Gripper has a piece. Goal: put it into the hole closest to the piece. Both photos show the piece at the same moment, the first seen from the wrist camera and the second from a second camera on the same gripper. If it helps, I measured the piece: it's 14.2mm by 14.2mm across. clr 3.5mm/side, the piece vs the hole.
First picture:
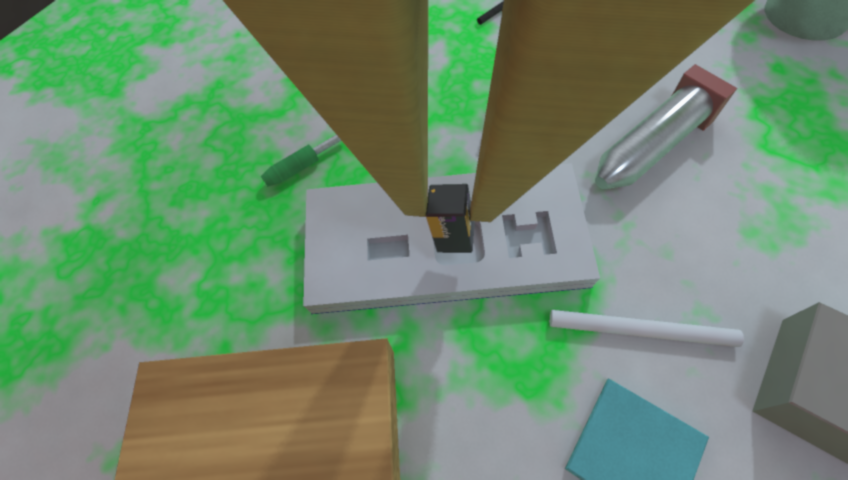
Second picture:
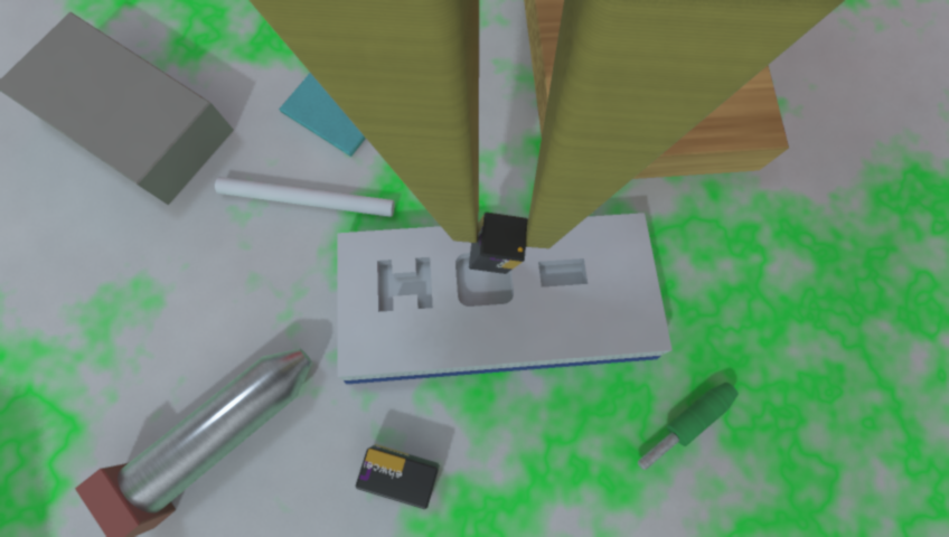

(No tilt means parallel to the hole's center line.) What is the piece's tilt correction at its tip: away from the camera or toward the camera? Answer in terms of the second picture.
The tip needs 7° toward the camera.
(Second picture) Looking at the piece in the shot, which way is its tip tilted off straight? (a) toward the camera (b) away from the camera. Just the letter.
b
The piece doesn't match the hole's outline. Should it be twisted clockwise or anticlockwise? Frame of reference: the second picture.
anticlockwise
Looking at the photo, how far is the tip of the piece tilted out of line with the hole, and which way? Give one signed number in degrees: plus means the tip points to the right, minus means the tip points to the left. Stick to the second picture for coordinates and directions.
-8°
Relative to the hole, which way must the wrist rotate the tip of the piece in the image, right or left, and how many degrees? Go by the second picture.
Right, 8 degrees
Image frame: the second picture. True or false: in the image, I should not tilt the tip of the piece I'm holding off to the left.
True
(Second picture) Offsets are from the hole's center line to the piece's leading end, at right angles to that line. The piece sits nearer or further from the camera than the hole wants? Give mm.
Further, 5.3 mm.
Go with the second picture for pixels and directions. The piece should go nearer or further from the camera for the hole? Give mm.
Nearer, 5.3 mm.
